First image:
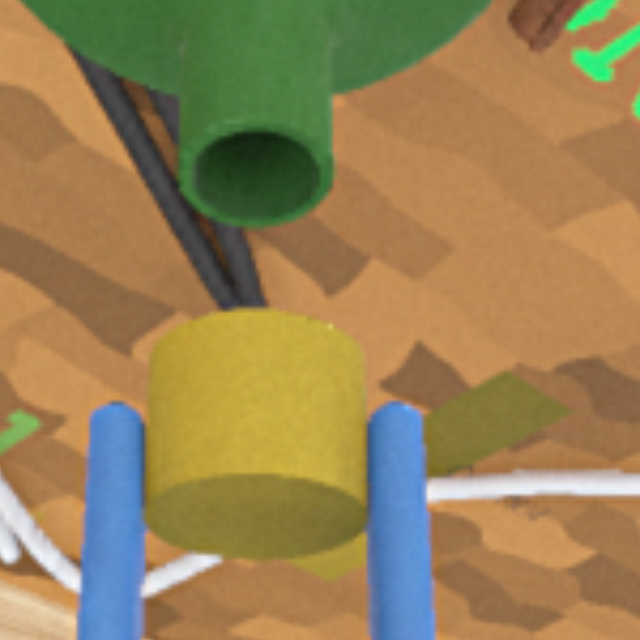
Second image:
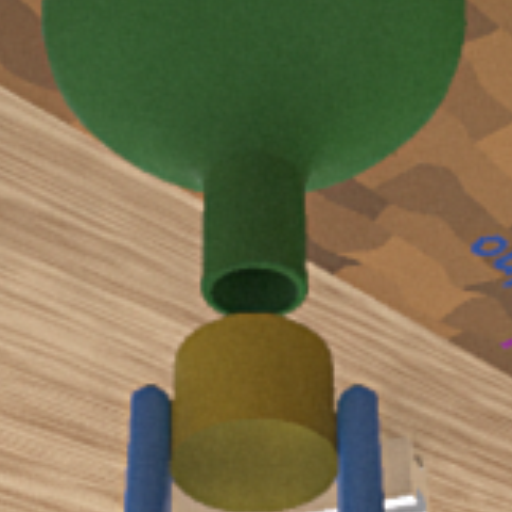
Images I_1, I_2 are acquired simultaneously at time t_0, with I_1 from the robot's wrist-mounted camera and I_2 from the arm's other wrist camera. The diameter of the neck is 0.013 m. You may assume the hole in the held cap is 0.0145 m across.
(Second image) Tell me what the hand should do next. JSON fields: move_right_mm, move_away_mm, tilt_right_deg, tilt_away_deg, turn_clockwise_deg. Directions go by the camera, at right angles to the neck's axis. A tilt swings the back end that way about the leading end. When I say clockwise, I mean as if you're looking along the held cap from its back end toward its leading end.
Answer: {"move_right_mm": 0.1, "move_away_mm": 6.9, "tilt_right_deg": 0, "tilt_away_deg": 9, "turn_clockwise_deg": 0}
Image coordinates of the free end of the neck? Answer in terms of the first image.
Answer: [255, 177]
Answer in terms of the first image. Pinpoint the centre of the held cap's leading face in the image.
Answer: [257, 361]
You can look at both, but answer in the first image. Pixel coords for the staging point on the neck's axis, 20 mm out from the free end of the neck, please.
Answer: [255, 372]
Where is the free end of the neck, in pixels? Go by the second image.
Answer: [254, 293]
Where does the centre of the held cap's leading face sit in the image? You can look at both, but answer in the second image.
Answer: [253, 364]
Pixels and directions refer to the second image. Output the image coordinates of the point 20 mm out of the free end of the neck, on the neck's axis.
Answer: [254, 442]
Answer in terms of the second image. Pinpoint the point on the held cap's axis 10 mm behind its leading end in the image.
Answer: [254, 438]
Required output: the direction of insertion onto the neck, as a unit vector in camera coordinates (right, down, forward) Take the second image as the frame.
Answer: [0.00, -0.88, 0.48]
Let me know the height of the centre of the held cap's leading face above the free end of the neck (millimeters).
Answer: 13.9
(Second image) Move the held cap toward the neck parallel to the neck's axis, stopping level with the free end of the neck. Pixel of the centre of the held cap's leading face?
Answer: [253, 260]
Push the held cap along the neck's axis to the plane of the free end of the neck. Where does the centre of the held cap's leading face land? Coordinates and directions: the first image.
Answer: [257, 232]
